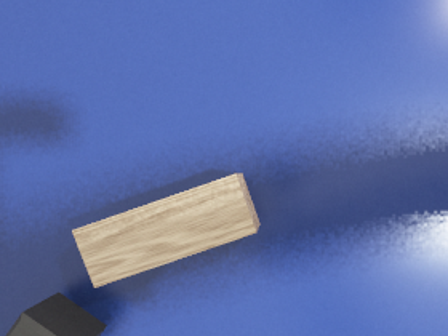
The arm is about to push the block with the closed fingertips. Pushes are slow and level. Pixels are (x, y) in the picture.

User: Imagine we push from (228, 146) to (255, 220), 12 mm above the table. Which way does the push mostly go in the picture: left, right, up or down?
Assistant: down

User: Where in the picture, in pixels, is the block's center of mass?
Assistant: (172, 226)

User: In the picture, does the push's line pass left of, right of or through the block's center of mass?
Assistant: Right of it

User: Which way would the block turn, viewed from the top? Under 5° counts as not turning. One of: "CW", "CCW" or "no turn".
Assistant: CW
